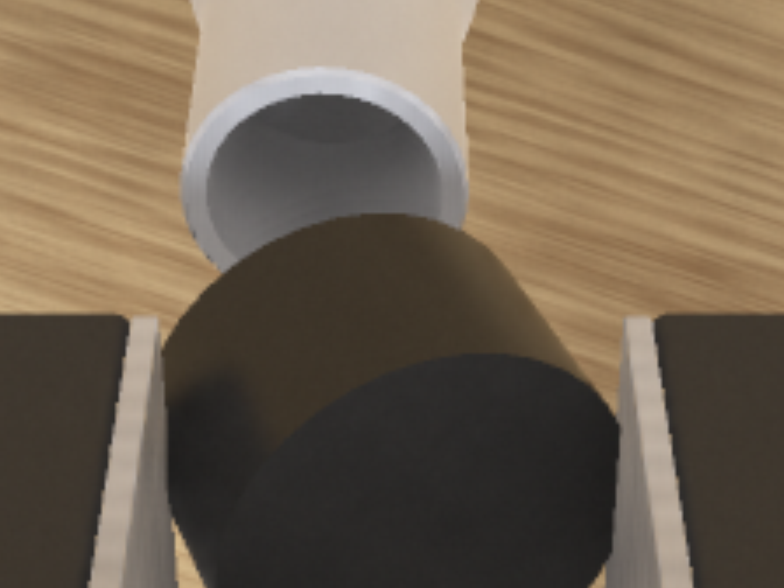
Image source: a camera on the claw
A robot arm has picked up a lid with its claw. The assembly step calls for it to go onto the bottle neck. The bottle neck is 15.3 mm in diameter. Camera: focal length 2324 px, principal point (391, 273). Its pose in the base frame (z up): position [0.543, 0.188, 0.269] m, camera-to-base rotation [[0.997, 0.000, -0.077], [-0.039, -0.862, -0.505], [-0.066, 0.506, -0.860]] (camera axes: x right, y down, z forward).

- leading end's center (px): (338, 385)
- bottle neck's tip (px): (324, 196)
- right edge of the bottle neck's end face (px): (468, 201)
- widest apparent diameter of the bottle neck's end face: 288 px
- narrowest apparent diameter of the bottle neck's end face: 241 px
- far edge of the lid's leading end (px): (333, 542)
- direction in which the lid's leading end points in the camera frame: [-0.35, -0.53, 0.77]
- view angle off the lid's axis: 41°
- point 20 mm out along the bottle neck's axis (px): (314, 433)
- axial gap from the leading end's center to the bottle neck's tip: 13.7 mm
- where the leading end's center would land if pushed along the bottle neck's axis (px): (343, 229)
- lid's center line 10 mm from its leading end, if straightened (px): (334, 520)
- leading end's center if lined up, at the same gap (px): (317, 351)
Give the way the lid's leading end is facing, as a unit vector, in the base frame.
[-0.41, 0.08, -0.91]
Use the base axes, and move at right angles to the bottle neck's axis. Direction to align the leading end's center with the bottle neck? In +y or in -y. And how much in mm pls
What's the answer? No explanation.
2.1 mm +y
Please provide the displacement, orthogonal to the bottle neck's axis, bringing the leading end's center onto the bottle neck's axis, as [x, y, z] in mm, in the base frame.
[-0.9, 2.1, 0.2]
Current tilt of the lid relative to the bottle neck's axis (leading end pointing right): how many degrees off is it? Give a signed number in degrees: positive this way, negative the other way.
-21
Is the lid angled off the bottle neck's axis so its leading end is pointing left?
yes
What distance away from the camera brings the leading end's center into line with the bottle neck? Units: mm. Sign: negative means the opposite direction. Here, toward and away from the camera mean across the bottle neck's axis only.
-2.0
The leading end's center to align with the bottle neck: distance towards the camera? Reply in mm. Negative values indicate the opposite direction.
+2.0
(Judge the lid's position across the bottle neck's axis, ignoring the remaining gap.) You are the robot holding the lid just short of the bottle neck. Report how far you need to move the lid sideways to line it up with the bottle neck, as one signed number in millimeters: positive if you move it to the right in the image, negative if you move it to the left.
-1.1 mm
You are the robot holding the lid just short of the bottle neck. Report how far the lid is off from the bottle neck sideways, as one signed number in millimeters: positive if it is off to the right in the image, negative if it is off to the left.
+1.1 mm
